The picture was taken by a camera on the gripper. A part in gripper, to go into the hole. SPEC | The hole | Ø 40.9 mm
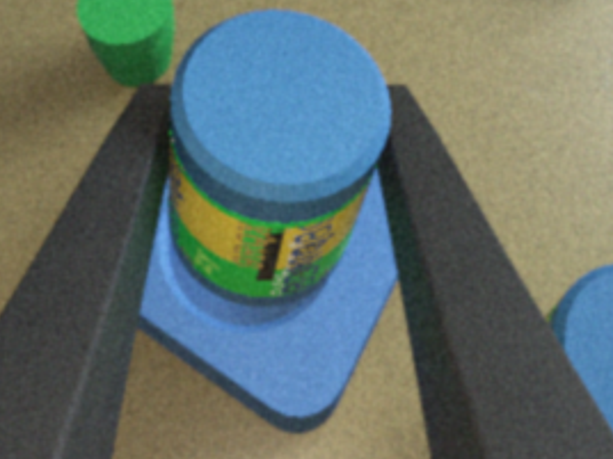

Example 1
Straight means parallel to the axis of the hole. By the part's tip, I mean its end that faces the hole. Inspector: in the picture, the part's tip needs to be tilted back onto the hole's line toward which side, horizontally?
Right
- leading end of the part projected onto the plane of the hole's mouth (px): (261, 265)
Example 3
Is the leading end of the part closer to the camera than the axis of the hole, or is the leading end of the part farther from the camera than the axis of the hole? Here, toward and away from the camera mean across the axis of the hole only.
closer
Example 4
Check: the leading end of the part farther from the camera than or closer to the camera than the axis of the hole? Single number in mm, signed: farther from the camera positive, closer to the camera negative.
-7.8
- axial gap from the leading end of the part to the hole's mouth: 33.9 mm
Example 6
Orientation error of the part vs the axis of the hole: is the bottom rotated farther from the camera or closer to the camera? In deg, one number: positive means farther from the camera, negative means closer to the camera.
-5
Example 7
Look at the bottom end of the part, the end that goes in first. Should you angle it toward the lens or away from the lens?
away
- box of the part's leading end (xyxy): [177, 140, 339, 300]
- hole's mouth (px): (248, 234)
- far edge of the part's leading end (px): (252, 140)
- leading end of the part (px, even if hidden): (259, 214)
